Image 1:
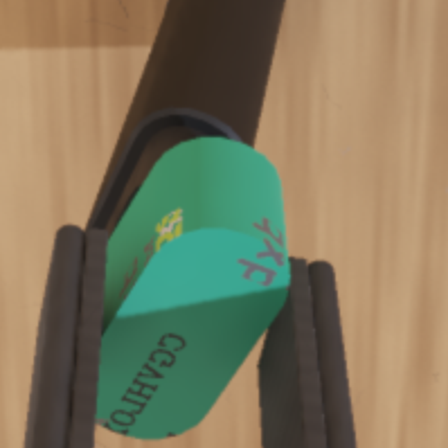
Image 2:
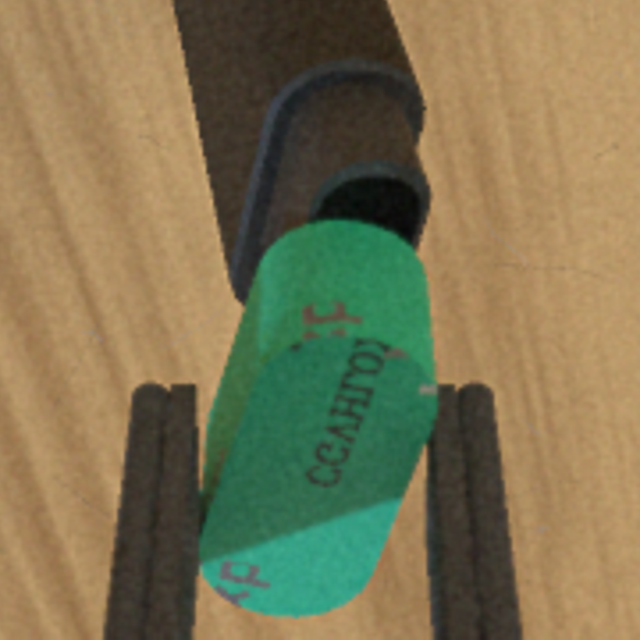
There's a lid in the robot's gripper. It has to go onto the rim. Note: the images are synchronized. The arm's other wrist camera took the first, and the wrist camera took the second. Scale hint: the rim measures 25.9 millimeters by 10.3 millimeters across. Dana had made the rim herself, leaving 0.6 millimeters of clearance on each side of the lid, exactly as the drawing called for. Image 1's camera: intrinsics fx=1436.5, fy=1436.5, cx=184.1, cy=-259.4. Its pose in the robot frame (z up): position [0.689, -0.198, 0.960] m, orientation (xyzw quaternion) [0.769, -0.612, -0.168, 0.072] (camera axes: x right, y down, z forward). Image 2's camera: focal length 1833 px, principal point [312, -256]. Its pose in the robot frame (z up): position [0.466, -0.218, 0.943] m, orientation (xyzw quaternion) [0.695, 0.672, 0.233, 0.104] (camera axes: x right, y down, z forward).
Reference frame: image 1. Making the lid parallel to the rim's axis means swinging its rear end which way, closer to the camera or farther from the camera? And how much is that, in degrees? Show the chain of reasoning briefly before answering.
If it were straight, the lid would be seen about 39° from end-on
It's seen about 43° from end-on
Its rear end leans 43 - 39 = 4° farther from the camera, so its leading end points closer to the camera
Answer: 4 degrees closer
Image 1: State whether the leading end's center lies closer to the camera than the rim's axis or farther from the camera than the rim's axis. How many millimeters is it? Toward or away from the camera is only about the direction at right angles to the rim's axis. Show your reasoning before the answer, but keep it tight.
Image 1: leading end at [181, 240], rim at [143, 271]
Image 2: leading end at [314, 358], rim at [350, 281]
Let g be the gap along the axis, d the offset away from image 1's camera, and s the offset to the right in image 1
s ≈ 3.0 mm
In image 1 it looks -4.2 mm out along the axis: 0.65 g + 0.76 d - 0.01 s = -4.2
In image 2 it looks 5.2 mm out along the axis: 0.71 g - 0.68 d - 0.18 s = 5.2
Solving: g = 1.6 mm, d = -6.8 mm
Answer: 6.8 mm closer
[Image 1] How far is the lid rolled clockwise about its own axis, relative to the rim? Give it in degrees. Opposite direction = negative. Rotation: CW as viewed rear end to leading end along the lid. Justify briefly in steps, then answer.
Across its leading end, its midline runs from [121, 217] to [239, 262]
Matched to the rim, that would run from [119, 221] to [241, 259]
So it's rolled about 4° clockwise
Answer: 4
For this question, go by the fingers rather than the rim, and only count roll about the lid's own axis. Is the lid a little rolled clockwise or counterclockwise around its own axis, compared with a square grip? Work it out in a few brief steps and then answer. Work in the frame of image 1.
Across its leading end, its midline runs from [121, 217] to [239, 262]
Square in the fingers, that would run from [116, 231] to [245, 249]
So it's rolled about 16° clockwise
Answer: Clockwise
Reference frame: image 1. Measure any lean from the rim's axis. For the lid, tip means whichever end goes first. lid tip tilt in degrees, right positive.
-11
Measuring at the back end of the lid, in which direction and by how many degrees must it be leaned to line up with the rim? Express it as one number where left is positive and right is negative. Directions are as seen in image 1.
+11°
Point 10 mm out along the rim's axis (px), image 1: [125, 333]
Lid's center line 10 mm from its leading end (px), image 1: [180, 310]
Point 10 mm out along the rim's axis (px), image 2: [375, 370]
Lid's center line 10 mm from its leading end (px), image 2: [314, 447]
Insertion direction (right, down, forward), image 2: [-0.18, -0.46, 0.87]
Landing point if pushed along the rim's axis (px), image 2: [311, 344]
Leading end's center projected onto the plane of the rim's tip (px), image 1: [183, 231]
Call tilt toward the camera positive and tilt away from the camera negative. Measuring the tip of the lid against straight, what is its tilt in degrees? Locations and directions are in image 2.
-6°
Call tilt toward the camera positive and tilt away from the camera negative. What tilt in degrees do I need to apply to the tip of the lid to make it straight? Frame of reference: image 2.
+6°
